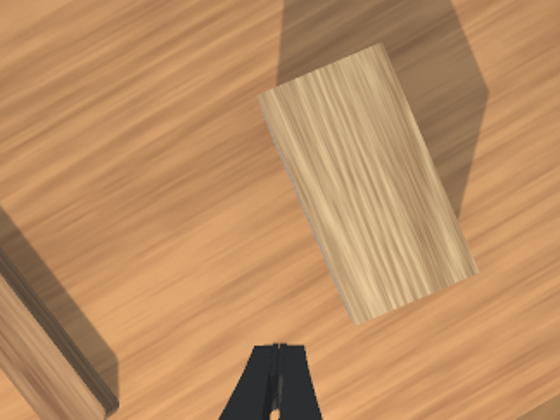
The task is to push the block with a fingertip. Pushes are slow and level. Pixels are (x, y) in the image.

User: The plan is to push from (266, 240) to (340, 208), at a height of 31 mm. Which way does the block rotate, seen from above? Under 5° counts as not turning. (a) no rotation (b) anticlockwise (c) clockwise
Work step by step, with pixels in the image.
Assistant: In the image, it goes mostly right.
The center of mass is at (363, 196).
The push's line passes through the center of mass.
Pushing right, through the center of mass, slides it with almost no turn.
Answer: a
